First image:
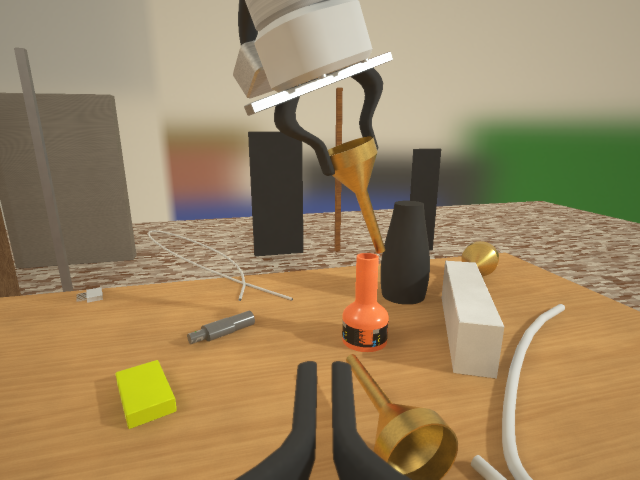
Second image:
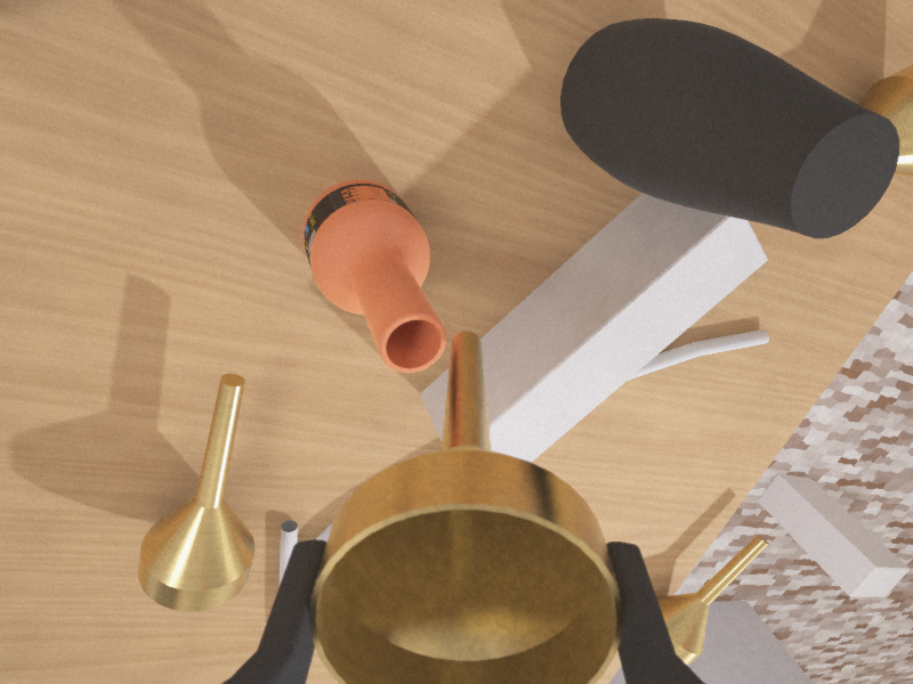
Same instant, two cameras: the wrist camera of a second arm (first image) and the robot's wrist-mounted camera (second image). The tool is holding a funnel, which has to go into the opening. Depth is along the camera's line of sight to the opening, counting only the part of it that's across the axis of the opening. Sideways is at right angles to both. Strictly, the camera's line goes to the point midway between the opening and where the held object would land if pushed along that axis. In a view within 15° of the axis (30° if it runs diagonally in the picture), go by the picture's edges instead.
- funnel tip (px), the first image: (380, 251)
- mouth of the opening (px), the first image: (367, 256)
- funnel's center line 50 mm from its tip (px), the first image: (360, 188)
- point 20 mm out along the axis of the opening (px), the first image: (368, 229)
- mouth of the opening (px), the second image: (413, 344)
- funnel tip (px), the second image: (466, 344)
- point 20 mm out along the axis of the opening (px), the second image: (439, 395)
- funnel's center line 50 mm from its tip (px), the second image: (466, 474)
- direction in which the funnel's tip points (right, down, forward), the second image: [0.01, -0.41, 0.91]
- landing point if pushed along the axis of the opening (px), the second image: (464, 340)
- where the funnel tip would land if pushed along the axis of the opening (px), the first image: (380, 253)

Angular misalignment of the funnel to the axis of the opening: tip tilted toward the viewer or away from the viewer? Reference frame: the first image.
away

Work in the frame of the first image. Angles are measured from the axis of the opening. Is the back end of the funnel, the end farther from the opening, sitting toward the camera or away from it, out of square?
Toward the camera

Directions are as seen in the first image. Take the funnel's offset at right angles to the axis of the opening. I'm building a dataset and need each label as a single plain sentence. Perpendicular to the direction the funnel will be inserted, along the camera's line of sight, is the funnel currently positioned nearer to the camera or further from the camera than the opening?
It is positioned further from the camera.

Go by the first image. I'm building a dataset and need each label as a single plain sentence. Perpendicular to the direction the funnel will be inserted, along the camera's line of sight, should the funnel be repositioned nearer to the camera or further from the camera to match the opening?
It should be repositioned nearer to the camera.

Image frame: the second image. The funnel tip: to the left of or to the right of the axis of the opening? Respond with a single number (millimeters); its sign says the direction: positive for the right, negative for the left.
10.5

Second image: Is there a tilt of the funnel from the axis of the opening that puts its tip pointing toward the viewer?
no
